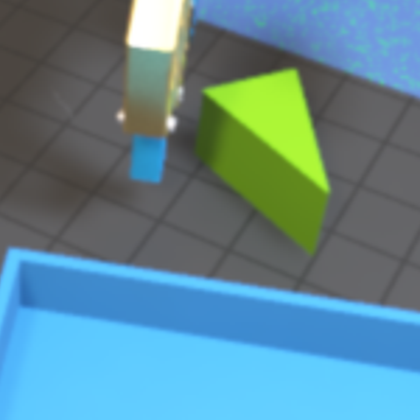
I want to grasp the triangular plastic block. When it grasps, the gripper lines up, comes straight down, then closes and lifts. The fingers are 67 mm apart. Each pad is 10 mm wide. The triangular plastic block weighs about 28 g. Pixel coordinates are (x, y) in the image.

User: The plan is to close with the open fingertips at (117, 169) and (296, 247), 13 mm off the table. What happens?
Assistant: The fingers miss it, and close on air.
